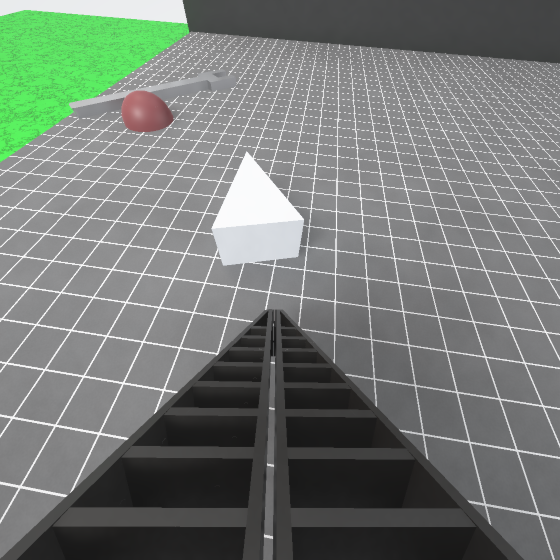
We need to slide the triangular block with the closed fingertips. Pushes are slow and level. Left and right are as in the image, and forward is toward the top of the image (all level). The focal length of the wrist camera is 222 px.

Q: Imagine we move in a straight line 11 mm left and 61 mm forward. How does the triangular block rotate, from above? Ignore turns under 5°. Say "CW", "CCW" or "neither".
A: neither
